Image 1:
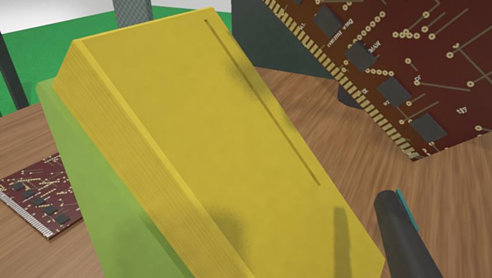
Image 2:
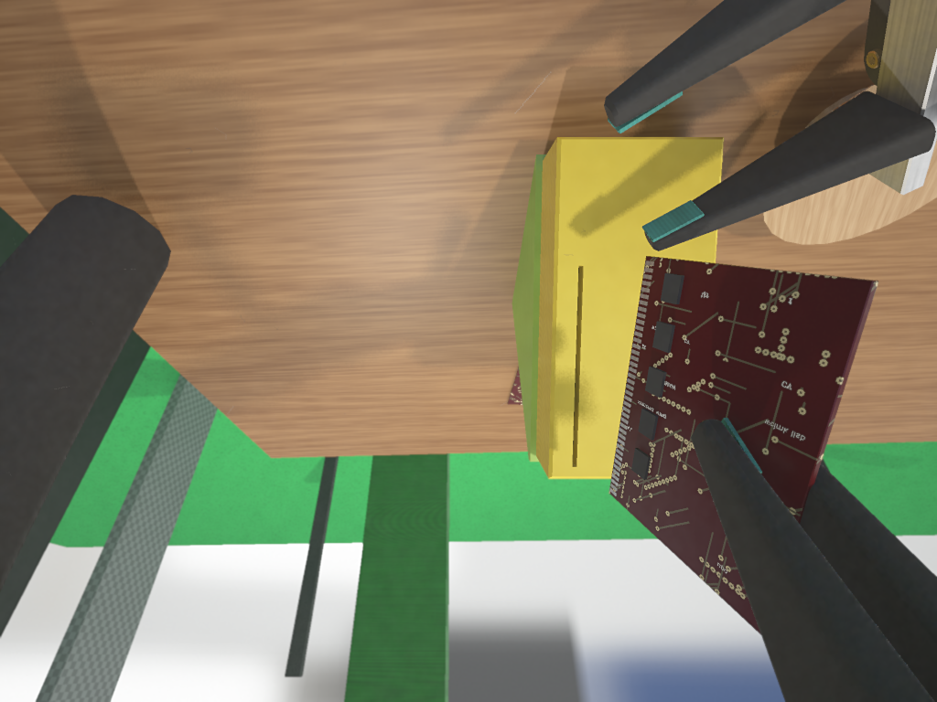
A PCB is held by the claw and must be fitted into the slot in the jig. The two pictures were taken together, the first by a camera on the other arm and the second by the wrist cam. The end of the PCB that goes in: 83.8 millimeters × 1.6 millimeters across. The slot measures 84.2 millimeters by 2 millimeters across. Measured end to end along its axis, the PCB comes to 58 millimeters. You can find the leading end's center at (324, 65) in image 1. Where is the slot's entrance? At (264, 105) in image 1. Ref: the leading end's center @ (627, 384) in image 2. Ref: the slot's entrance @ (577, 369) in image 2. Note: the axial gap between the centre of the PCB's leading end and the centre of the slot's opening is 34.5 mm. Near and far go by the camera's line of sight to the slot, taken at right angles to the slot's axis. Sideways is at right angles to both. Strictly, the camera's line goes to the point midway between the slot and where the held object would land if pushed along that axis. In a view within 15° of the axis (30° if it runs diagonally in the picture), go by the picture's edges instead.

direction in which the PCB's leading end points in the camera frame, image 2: [-0.29, -0.29, 0.91]
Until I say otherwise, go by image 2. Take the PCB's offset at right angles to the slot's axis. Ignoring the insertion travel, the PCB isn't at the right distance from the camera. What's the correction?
Bring it closer to the camera.
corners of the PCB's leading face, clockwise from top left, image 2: (644, 262), (648, 262), (613, 487), (609, 488)
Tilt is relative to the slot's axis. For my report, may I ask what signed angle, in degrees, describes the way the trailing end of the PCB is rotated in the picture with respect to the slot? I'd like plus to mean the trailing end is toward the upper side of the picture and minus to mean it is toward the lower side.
-3°
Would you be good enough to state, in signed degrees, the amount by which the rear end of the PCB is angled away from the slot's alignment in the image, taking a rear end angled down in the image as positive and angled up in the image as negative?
+3°
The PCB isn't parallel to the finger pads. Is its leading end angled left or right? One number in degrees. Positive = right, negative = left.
-17
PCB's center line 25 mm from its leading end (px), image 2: (686, 415)
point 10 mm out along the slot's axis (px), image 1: (281, 93)
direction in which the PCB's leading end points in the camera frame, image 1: [-0.32, 0.36, 0.87]
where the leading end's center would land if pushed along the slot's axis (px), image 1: (256, 110)
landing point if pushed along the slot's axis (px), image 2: (593, 369)
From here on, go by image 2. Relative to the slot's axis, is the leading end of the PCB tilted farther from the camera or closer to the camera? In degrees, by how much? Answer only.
20° closer
